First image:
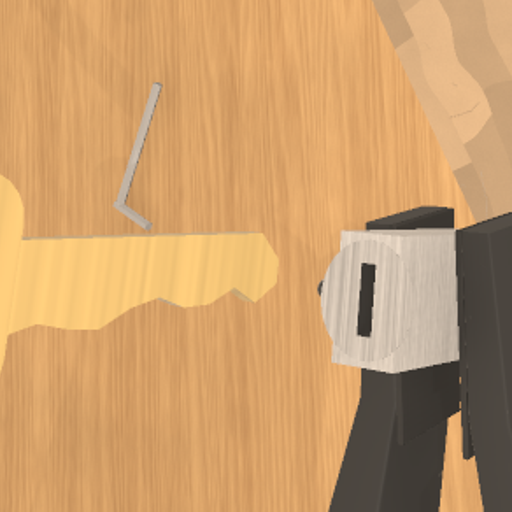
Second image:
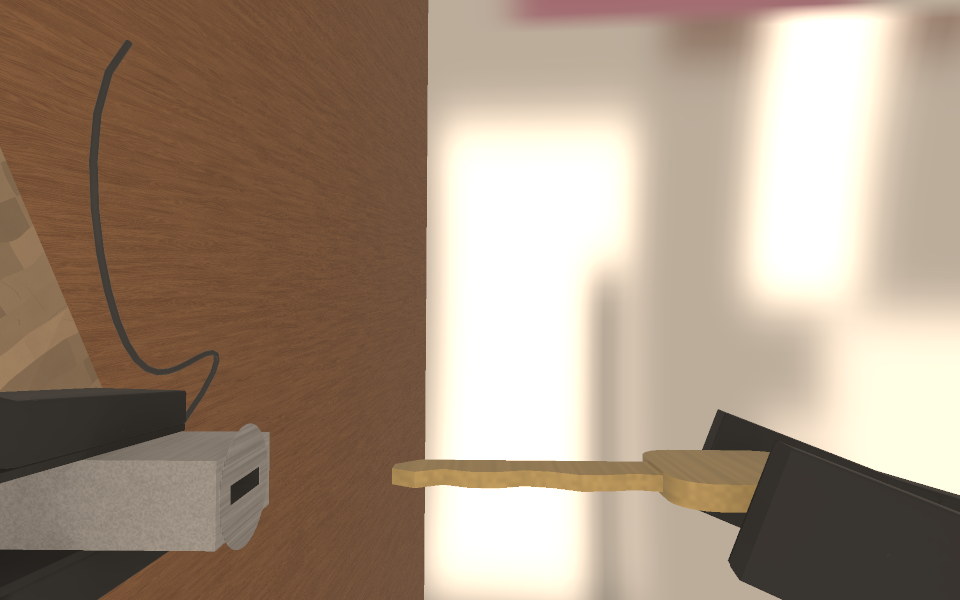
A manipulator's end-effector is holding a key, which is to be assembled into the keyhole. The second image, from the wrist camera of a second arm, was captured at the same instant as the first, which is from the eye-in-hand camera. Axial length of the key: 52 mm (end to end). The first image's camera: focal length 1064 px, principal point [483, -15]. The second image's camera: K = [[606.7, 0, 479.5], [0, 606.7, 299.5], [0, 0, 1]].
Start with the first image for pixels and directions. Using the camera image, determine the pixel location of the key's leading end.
[271, 270]
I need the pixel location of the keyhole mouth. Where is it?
[366, 299]
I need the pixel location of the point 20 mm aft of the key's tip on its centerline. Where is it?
[123, 280]
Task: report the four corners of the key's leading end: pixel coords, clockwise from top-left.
[265, 257], [279, 259], [276, 283], [263, 280]
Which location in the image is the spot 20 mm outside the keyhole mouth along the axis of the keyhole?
[249, 312]
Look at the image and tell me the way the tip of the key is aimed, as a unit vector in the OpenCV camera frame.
[0.53, 0.17, 0.83]
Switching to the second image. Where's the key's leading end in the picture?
[393, 473]
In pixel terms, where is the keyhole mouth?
[245, 484]
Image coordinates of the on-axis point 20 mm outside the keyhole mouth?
[414, 486]
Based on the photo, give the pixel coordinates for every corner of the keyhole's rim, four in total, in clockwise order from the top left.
[230, 485], [259, 466], [258, 484], [230, 505]
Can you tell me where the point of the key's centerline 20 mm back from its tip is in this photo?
[553, 475]
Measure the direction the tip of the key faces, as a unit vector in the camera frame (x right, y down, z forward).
[-1.00, -0.01, 0.02]
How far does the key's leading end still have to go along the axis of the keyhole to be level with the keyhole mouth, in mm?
17 mm
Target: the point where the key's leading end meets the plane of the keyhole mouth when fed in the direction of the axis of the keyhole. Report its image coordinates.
[258, 472]
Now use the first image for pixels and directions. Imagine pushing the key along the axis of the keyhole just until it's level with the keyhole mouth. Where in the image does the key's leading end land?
[366, 264]
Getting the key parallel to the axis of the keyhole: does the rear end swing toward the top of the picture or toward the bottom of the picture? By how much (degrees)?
0 degrees
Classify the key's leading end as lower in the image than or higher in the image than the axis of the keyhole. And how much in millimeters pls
4 mm higher
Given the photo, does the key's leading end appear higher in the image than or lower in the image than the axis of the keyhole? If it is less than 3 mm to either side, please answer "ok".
Higher
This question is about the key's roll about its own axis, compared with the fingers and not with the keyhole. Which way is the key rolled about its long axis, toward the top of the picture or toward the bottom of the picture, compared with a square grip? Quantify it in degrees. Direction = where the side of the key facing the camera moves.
0 degrees
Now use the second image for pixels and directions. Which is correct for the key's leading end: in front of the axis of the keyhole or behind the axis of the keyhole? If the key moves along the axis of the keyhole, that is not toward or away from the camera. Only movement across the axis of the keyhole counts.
Behind
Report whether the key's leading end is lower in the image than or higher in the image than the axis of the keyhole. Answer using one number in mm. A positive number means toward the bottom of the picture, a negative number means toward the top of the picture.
-1
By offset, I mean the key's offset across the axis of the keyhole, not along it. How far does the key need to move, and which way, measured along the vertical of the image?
1 mm toward the bottom
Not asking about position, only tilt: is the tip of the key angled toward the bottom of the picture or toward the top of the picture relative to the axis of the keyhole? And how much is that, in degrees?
0 degrees
